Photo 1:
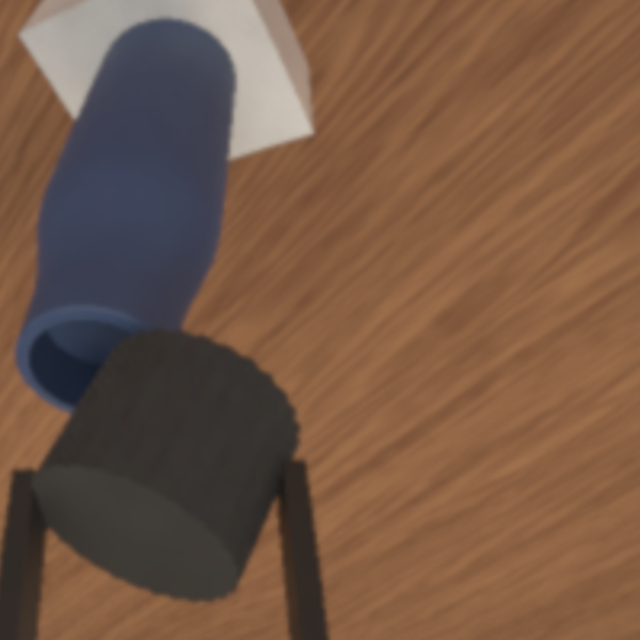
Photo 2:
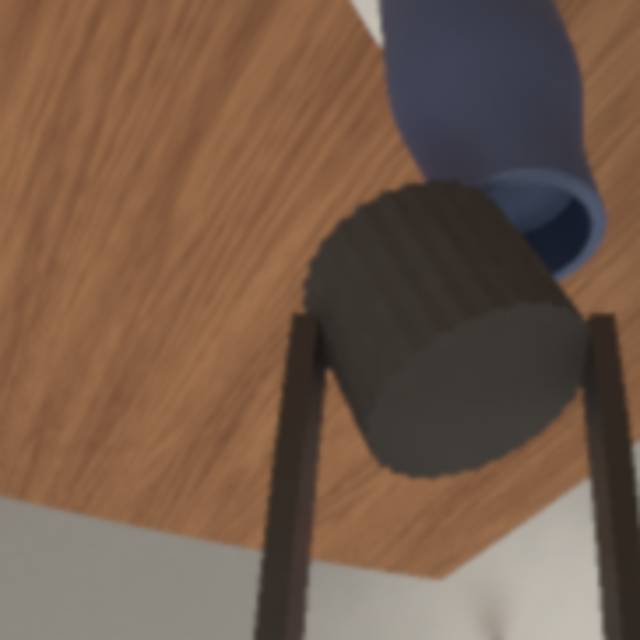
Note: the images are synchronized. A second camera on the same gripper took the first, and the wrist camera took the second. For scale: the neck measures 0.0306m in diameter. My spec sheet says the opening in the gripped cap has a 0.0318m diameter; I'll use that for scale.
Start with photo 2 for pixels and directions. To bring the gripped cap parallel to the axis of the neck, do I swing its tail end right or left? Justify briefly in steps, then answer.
Leading end at (408, 271)
20 mm back along its center line: (458, 354)
If it were straight, that would be at (419, 367)
The difference has a component of 40.3 px right
At about 6.52 px/mm, that's 40.3 / 6.52 = 6.2 mm
Its tail end leans asin(6.2 / 20) = 18° that way, so its leading end points left
Final answer: Left
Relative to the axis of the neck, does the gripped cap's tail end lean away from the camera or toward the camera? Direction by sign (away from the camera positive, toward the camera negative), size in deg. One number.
-1
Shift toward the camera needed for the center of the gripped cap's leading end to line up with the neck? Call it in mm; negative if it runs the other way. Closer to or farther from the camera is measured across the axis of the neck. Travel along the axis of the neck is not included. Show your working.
Photo 2: leading end at (408, 271), neck at (522, 237)
Photo 1: leading end at (201, 406), neck at (93, 369)
Let g be the gap along the axis, d the offset away from photo 2's camera, and s the offset to the right in photo 2
s ≈ -20.4 mm
In photo 2 it looks 1.1 mm out along the axis: 0.72 g + 0.69 d + 0.06 s = 1.1
In photo 1 it looks 2.0 mm out along the axis: 0.73 g - 0.62 d + 0.27 s = 2.0
Solving: g = 7.0 mm, d = -3.9 mm
Final answer: -3.9
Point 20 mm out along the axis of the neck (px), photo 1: (74, 452)
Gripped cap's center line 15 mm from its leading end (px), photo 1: (167, 470)
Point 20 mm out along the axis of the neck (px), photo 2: (543, 324)
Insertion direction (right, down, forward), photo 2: [-0.12, -0.80, 0.59]
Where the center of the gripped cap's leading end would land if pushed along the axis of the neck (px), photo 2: (405, 242)
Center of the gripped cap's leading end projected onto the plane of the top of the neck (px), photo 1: (204, 378)
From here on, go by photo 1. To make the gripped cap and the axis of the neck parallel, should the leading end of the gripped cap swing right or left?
Left
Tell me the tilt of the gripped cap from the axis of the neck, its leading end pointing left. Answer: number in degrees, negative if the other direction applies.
-17
